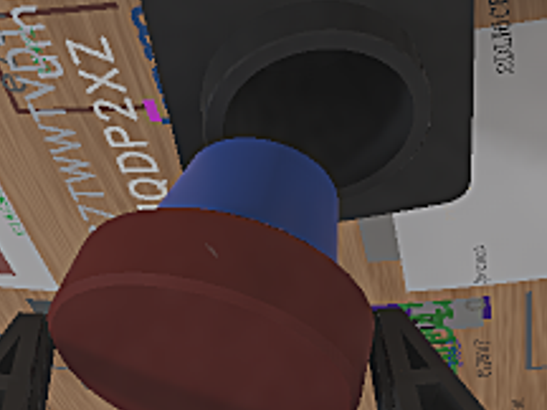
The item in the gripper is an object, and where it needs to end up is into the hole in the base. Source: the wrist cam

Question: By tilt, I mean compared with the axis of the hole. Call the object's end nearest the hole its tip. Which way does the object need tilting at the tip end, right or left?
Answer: Left

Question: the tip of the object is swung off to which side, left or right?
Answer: right

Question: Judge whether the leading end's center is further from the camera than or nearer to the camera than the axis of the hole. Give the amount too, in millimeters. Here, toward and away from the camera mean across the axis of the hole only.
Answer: Further, 6 mm
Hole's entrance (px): (319, 126)
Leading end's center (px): (261, 194)
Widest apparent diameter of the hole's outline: 192 px
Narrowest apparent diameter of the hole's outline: 140 px
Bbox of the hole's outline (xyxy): [222, 49, 413, 192]
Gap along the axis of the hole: 6 mm
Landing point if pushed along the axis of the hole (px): (258, 165)
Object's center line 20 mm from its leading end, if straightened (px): (269, 299)
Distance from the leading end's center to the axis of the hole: 12 mm
